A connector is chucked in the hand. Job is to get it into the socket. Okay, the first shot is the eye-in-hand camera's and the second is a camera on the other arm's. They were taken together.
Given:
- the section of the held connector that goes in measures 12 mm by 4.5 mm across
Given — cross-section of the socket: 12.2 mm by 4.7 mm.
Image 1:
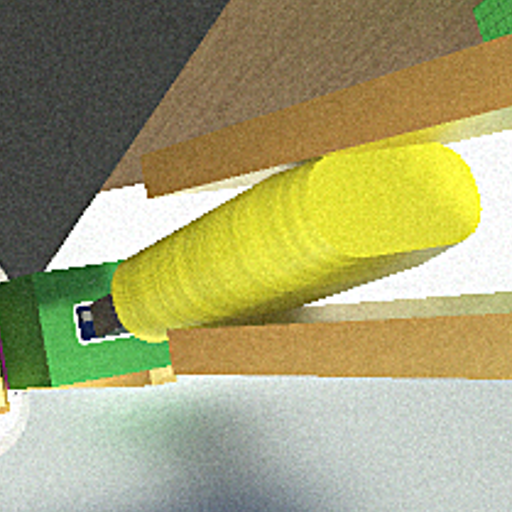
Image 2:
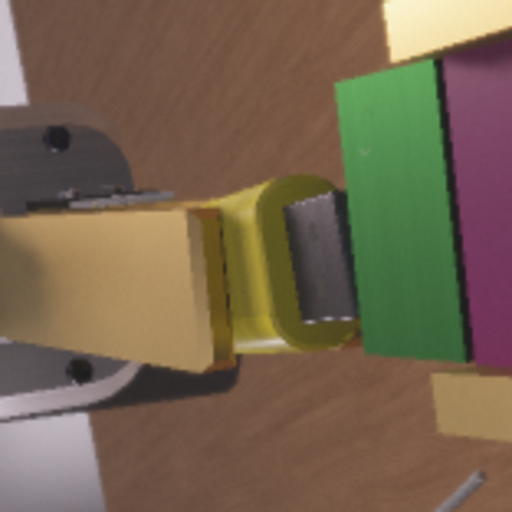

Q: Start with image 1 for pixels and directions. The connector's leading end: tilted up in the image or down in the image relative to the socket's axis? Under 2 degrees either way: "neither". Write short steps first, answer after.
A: Leading end at (135, 314)
30 mm back along its center line: (277, 251)
If it were straight, that would be at (308, 286)
The difference has a component of 39.9 px up in the image
At about 10.28 px/mm, that's 39.9 / 10.28 = 3.9 mm
Its tail end leans asin(3.9 / 30) = 7° that way, so its leading end points down in the image
Answer: down

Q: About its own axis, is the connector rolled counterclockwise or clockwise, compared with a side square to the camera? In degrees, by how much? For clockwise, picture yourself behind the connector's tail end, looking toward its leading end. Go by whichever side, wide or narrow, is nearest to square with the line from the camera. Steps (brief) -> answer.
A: Across its leading end, its midline runs from (131, 297) to (139, 331)
Square to the camera, that would run from (127, 298) to (143, 330)
So it's rolled about 14° clockwise
Answer: 14 degrees clockwise

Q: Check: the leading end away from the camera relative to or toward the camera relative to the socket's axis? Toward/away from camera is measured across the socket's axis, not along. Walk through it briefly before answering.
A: Image 1: leading end at (135, 314), socket at (117, 317)
Image 2: leading end at (365, 251), socket at (426, 209)
Let g be the gap along the axis, d the offset away from image 1's camera, and s the offset downward in image 1
s ≈ 0.0 mm
In image 1 it looks 2.2 mm out along the axis: 0.53 g + 0.85 d = 2.2
In image 2 it looks 3.4 mm across the axis (down is positive): -1.0 d + 0.04 s = 3.4
Solving: g = 9.6 mm, d = -3.4 mm
Answer: toward

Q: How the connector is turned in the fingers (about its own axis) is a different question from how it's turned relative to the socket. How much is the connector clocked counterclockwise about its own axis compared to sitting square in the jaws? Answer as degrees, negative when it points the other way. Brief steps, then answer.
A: Across its leading end, its midline runs from (131, 297) to (139, 331)
Square in the fingers, that would run from (131, 297) to (139, 331)
So it's rolled about 0°
Answer: 0

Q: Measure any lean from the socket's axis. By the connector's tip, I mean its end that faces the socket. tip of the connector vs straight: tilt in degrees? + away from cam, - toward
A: +5°

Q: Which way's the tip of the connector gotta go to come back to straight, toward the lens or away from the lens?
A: Toward
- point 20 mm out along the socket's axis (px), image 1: (210, 302)
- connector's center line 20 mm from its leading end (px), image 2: (279, 267)
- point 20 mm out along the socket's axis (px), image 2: (301, 219)
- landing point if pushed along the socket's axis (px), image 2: (431, 248)
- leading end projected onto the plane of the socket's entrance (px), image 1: (95, 321)

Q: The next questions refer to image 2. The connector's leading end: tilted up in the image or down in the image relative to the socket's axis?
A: up

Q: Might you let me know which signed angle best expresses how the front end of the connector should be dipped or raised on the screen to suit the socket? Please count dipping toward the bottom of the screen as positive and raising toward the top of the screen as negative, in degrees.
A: +4°
